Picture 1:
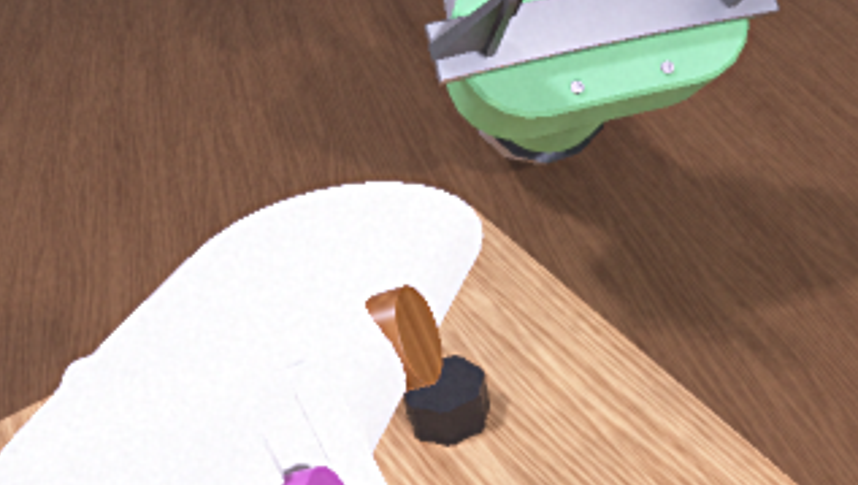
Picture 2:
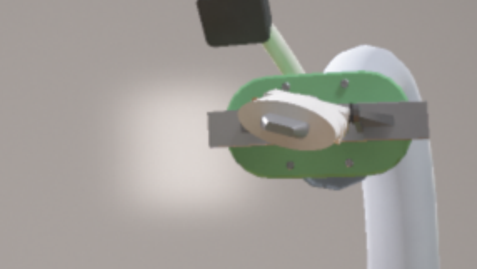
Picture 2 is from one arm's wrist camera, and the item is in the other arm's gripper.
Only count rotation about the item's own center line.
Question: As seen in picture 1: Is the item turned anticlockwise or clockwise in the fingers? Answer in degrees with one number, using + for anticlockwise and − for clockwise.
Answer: 17
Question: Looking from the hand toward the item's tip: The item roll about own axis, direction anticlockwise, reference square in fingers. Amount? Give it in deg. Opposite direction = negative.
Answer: 17
